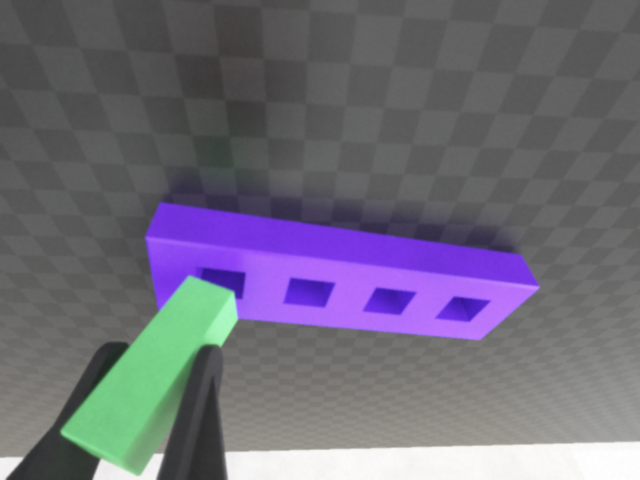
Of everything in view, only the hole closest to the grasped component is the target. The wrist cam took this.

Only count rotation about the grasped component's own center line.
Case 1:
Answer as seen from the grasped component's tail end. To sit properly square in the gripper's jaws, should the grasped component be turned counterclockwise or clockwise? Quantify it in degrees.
counterclockwise, 5 degrees
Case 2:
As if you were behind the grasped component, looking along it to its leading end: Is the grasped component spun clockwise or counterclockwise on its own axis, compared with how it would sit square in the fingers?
clockwise
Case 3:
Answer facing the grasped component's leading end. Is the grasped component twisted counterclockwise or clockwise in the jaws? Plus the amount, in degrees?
counterclockwise, 5 degrees
